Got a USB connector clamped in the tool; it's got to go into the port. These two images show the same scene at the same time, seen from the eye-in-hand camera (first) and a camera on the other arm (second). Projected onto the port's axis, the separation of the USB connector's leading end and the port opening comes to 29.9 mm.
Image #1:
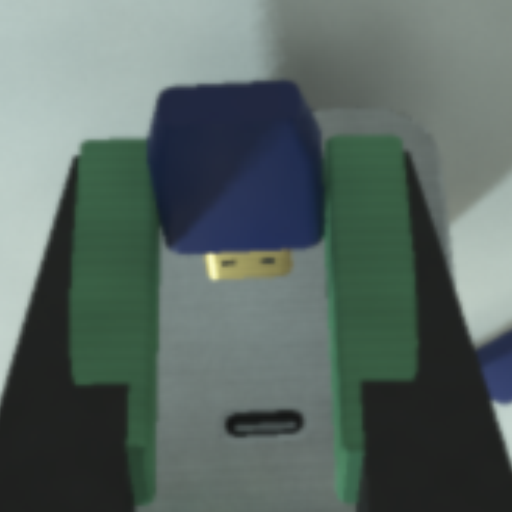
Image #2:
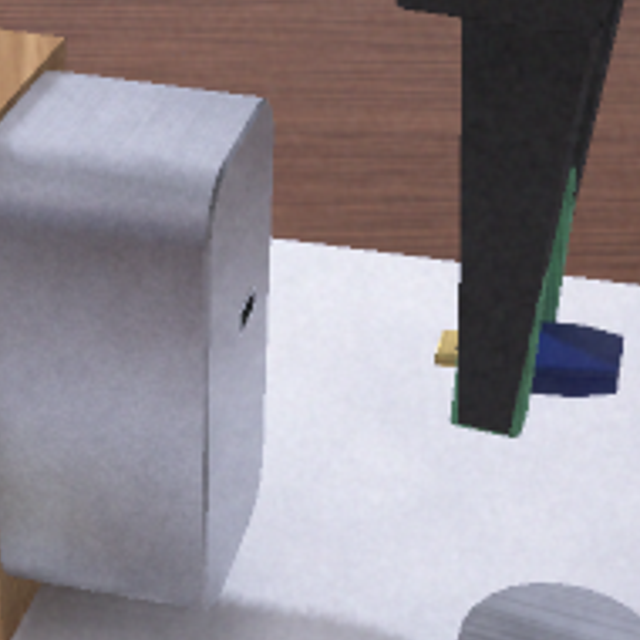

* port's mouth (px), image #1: (264, 423)
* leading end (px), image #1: (249, 268)
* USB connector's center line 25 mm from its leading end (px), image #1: (230, 116)
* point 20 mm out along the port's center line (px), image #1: (249, 329)
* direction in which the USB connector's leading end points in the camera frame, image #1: [0.09, 0.53, 0.84]
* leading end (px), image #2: (438, 347)
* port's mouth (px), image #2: (246, 311)
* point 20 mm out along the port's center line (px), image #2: (375, 330)
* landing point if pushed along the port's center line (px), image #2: (245, 318)
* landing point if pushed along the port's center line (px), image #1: (272, 417)
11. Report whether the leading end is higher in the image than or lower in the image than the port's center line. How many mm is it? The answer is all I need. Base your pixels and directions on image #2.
lower, 1.1 mm
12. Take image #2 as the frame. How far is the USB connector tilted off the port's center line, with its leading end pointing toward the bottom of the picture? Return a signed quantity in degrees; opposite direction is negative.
3.0
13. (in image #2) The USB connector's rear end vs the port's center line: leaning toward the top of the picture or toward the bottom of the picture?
up
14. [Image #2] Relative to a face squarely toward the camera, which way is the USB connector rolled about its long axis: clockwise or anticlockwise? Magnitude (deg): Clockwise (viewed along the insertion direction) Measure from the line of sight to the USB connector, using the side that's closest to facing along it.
Can't tell exactly from this view: somewhere between 21.0° anticlockwise and 50.0° anticlockwise. I'd look again from closer, or from another side.
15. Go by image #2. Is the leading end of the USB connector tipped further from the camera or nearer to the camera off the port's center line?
further
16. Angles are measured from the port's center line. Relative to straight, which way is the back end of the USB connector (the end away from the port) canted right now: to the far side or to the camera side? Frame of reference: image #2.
Camera side
